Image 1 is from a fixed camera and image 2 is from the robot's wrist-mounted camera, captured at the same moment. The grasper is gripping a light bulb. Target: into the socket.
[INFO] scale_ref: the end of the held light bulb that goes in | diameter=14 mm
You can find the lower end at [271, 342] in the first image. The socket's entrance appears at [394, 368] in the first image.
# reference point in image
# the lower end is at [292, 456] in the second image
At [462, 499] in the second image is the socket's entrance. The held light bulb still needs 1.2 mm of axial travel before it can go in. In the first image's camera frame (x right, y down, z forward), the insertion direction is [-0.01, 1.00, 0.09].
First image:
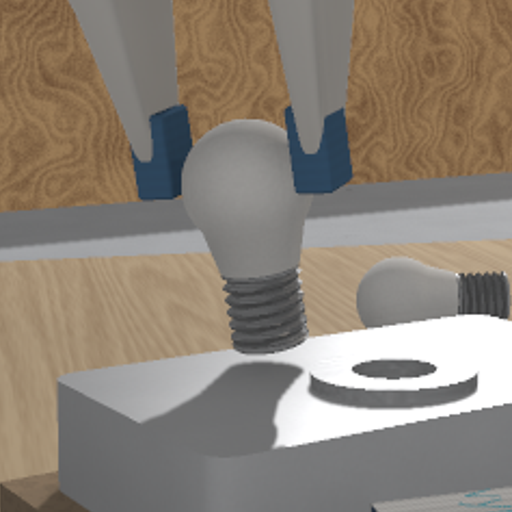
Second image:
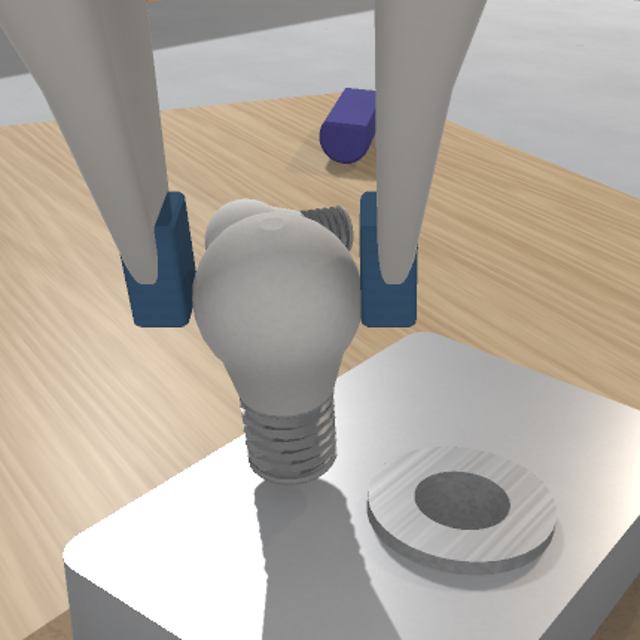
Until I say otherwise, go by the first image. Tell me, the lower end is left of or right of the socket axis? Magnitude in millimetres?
21.1 mm left
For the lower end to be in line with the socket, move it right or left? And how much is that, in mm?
21.1 mm right
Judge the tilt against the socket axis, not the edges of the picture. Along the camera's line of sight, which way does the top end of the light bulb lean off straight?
Toward the camera
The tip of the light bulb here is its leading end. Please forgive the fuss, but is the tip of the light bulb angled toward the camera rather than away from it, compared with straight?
No
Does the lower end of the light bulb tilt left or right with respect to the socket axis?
Right
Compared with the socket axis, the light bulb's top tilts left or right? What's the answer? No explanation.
Left
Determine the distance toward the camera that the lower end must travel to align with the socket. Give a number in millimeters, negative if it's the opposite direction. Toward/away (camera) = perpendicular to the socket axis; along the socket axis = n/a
16.4
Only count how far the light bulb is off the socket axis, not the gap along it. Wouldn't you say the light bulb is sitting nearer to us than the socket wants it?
No
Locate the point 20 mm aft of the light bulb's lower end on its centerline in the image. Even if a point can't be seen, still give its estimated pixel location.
[255, 233]
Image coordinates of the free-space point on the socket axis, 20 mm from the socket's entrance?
[395, 250]
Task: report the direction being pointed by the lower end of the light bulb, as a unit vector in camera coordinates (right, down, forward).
[0.11, 0.97, 0.21]
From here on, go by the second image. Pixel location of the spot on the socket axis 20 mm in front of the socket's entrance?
[479, 383]
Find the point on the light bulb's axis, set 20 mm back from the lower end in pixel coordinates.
[283, 350]
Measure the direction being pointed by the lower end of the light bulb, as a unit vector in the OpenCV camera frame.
[0.00, 0.77, 0.64]
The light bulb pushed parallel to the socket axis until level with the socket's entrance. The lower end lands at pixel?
[292, 462]
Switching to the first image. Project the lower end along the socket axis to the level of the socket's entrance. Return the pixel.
[271, 348]
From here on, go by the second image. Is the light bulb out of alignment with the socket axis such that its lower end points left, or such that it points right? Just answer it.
Right
